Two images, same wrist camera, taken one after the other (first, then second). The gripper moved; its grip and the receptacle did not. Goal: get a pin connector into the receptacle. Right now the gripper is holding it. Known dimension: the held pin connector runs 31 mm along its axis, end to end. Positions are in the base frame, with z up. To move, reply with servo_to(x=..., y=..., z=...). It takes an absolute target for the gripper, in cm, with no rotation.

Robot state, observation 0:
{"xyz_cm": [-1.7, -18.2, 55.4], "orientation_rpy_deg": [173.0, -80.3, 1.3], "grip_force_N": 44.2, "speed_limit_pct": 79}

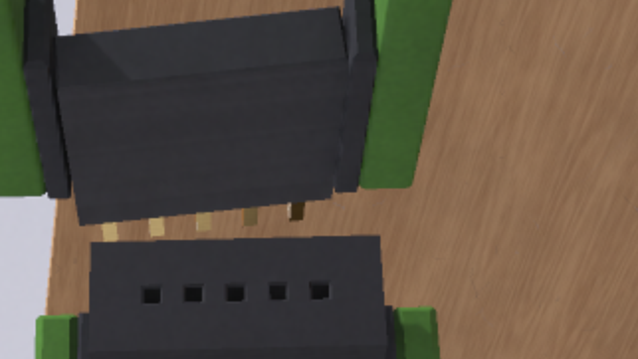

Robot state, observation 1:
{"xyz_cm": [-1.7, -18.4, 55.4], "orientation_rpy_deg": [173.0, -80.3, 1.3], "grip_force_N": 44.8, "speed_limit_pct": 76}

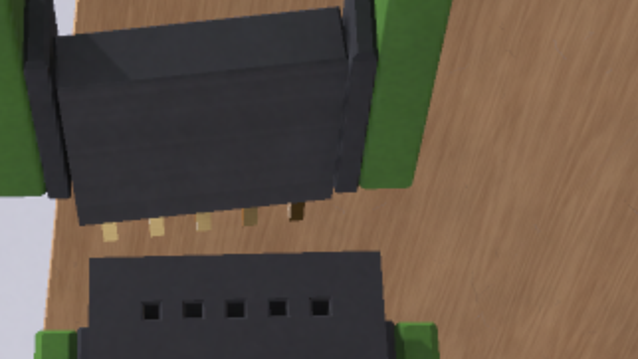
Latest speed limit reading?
76%
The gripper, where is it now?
[-1.7, -18.4, 55.4]
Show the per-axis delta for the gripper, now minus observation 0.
[0.0, -0.2, 0.0]
